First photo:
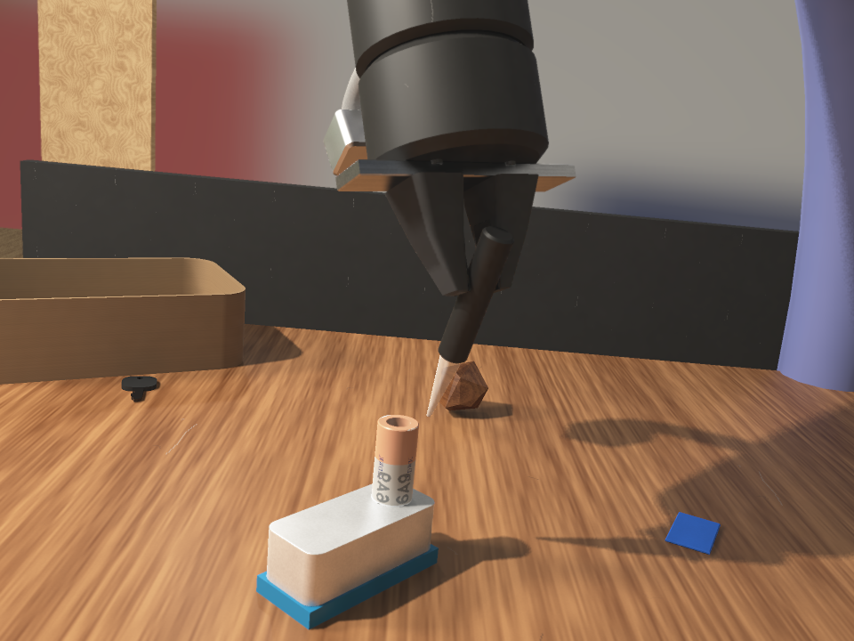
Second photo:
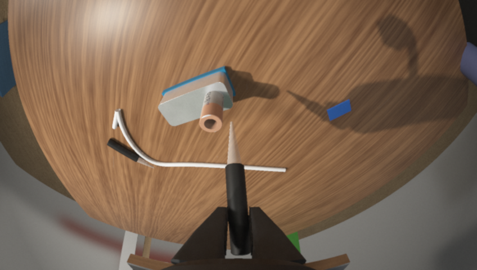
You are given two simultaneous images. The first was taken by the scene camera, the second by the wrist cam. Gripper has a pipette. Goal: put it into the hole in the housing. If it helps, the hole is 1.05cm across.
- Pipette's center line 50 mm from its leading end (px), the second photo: (236, 190)
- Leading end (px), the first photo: (428, 415)
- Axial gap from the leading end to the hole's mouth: 0.5 mm

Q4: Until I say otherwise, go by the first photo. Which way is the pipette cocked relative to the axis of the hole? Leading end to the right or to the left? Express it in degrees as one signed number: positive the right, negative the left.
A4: -12

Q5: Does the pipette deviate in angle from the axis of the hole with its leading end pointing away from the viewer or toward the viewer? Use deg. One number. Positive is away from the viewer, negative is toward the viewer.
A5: 16

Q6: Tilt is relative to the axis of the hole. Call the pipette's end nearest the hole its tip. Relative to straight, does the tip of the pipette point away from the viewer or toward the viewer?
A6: away
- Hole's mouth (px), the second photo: (210, 124)
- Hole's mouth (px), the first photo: (398, 422)
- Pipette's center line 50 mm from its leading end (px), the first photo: (464, 321)
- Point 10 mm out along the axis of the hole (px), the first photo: (400, 400)
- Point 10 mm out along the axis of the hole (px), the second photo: (209, 133)
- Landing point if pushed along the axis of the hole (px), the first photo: (428, 416)
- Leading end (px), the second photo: (231, 122)
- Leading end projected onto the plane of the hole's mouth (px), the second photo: (231, 121)

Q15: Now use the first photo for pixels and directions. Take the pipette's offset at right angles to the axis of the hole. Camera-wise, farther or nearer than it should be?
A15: Farther
